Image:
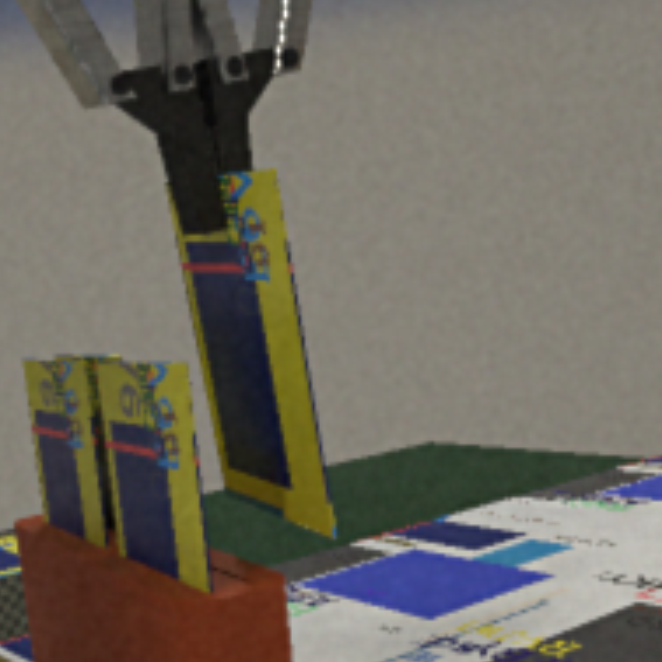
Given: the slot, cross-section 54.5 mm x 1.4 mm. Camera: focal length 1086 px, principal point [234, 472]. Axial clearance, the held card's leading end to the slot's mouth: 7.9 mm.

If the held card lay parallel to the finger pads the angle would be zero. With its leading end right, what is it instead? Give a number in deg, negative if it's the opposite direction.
0

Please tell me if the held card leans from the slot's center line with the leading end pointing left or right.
Right

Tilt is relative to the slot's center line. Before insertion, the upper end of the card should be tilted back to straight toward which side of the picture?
Right

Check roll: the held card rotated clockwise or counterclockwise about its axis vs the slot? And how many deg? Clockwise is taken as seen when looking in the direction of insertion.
0 degrees

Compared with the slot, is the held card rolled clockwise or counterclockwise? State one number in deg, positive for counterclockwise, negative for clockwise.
0

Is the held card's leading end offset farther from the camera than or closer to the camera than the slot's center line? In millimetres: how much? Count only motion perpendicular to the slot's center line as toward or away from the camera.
Unclear from this view: probably between 1 mm closer and 14 mm farther. I'd look again from closer, or from another side.

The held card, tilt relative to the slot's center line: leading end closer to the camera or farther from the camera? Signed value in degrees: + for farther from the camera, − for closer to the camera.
8

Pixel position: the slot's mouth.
[199, 562]

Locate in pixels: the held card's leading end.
[276, 515]

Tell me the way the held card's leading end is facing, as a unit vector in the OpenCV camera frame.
[0.18, 0.94, 0.29]

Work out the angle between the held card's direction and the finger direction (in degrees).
0

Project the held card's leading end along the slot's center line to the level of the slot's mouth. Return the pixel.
[279, 544]

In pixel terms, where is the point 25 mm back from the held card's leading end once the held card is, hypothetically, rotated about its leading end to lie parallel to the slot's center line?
[267, 419]
